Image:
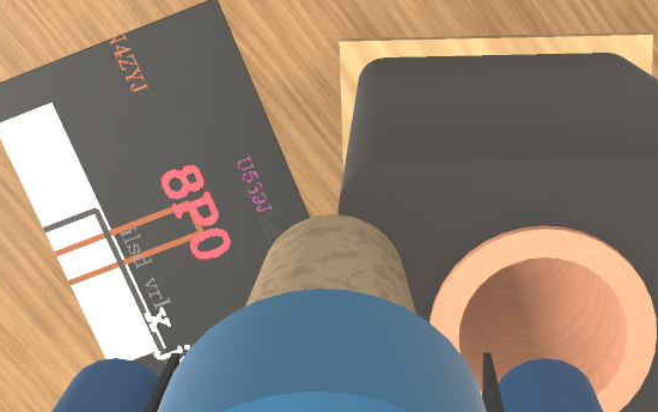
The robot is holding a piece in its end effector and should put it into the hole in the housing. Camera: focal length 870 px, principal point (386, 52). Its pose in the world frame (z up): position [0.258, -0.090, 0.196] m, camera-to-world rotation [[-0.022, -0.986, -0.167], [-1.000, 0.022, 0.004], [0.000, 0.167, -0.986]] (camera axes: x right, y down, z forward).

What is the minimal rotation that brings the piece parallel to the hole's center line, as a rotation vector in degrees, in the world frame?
[-2, 2, 0]
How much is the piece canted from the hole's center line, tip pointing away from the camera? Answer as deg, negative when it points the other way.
-1.9
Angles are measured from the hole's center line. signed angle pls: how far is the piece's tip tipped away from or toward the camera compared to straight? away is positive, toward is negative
-1.9°
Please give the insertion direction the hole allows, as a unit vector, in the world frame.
[0.00, 0.00, -1.00]
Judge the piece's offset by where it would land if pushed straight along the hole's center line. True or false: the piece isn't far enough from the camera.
True
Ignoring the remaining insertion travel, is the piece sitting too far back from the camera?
No.
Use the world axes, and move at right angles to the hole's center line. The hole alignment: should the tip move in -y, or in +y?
-y
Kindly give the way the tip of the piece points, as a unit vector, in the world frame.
[0.03, 0.03, -1.00]
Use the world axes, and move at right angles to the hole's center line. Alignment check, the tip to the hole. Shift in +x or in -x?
-x
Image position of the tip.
(332, 282)
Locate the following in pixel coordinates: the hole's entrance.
(543, 337)
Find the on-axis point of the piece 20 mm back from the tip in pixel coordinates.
(327, 375)
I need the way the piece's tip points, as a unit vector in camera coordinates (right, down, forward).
[-0.03, -0.20, 0.98]
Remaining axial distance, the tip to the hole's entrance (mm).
1.4 mm
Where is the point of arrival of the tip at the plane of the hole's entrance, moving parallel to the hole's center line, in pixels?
(333, 277)
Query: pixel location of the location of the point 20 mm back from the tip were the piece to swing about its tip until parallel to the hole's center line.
(320, 369)
